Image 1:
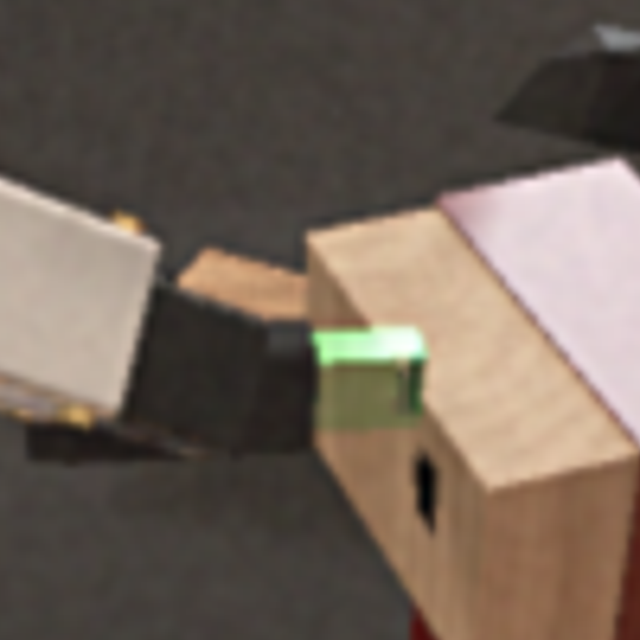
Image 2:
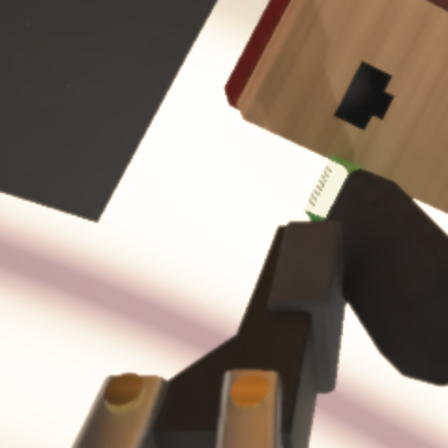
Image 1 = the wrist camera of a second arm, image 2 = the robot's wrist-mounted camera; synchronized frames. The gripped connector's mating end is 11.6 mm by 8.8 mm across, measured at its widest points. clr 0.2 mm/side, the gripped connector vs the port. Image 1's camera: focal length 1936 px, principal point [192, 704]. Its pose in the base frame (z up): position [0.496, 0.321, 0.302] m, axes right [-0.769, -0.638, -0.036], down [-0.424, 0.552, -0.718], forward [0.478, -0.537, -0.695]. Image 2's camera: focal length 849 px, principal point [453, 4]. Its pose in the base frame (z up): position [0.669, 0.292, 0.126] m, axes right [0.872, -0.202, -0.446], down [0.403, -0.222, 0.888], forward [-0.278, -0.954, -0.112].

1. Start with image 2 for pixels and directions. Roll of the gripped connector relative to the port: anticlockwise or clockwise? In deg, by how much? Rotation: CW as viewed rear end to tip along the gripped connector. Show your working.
Across its tip, its midline runs from [317, 214] to [345, 159]
Matched to the port, that would run from [317, 214] to [346, 159]
So it's rolled about 1° anticlockwise
=> anticlockwise, 1°
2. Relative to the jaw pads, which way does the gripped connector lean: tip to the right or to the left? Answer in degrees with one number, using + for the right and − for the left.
-24
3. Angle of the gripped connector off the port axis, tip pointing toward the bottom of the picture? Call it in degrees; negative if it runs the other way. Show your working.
Tip at [331, 187]
50 mm back along its center line: [436, 315]
If it were straight, that would be at [390, 273]
The difference has a component of 49.7 px toward the bottom of the picture
At about 7.24 px/mm, that's 49.7 / 7.24 = 6.9 mm
Its rear end leans asin(6.9 / 50) = 8° that way, so its tip points toward the top of the picture
=> -8
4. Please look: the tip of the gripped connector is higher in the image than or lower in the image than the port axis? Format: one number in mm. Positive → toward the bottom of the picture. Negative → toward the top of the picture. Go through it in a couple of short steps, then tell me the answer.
Tip at [331, 187], port at [363, 95]
Gap along the axis ≈ 1.2 mm
Pushed straight in, it lands at [330, 185]
Its miss has a component of 87.8 px toward the bottom of the picture
Scale that way ≈ 5.14 px/mm
Offset = 87.8 / 5.14 = 17.1 mm
=> 17.1
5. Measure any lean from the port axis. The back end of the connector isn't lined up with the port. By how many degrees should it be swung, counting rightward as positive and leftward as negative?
-8°
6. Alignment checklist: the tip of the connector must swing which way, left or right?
right
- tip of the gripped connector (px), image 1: [419, 378]
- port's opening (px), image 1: [427, 491]
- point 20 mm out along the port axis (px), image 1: [295, 522]
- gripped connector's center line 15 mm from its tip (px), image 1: [310, 384]
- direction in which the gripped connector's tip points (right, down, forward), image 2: [-0.42, -0.16, 0.89]
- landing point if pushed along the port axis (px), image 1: [427, 376]
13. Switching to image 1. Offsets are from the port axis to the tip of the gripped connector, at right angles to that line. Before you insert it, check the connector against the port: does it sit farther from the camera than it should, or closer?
Closer
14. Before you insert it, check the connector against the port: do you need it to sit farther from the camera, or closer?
Farther
